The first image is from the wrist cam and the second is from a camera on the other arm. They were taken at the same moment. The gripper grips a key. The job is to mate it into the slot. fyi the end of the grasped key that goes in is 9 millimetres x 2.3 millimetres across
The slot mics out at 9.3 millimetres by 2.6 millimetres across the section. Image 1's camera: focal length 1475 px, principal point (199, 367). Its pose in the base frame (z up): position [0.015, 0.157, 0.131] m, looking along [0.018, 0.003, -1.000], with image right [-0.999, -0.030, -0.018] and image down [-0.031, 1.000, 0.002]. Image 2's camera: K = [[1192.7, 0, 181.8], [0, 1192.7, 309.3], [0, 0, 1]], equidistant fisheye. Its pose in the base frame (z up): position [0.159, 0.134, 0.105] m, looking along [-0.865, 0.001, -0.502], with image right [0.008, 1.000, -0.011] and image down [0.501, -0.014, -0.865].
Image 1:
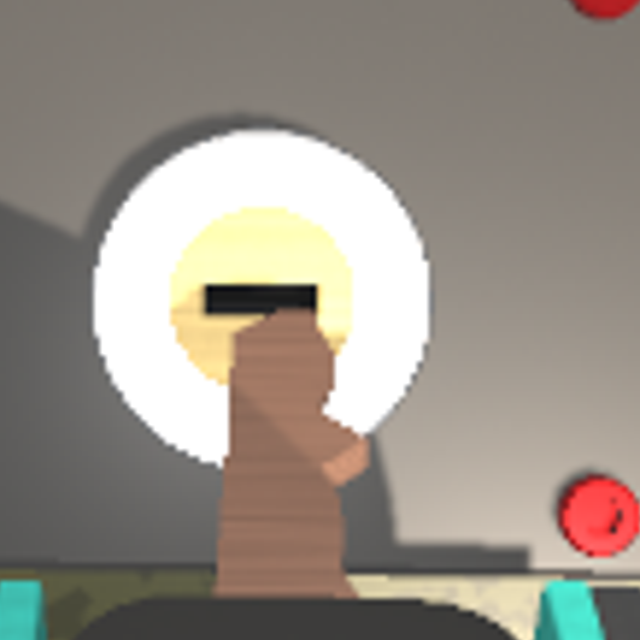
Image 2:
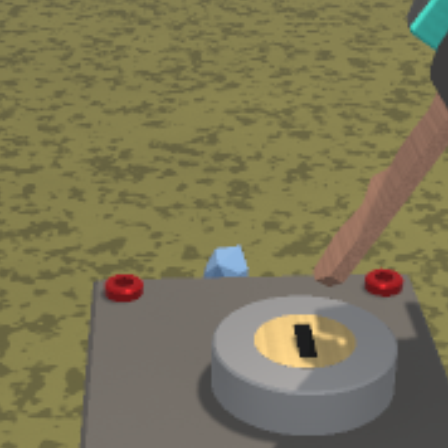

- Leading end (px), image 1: (296, 325)
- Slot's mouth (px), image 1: (261, 300)
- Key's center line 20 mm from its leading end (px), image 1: (296, 490)
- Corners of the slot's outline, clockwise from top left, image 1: (203, 283), (320, 285), (320, 318), (203, 316)
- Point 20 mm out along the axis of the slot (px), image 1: (269, 287)
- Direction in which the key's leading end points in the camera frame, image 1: [0.05, -0.53, 0.85]
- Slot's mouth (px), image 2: (305, 340)
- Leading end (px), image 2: (320, 278)
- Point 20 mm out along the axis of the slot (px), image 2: (310, 216)
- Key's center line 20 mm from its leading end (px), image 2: (401, 171)
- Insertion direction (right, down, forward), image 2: [0.01, 0.87, 0.50]
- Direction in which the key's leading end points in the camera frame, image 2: [-0.52, 0.73, 0.45]
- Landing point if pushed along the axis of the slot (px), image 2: (317, 331)
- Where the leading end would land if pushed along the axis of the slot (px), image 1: (290, 328)

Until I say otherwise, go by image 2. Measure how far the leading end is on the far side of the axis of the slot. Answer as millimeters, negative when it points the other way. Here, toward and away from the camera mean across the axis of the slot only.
2.6

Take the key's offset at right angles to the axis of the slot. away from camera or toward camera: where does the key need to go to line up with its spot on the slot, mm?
toward camera, 2.6 mm

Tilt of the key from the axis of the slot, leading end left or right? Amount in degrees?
Left, 32°

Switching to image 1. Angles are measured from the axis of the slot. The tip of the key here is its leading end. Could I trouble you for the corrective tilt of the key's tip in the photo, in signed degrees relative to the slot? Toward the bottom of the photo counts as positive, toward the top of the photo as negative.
+32°

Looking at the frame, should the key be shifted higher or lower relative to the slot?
Higher
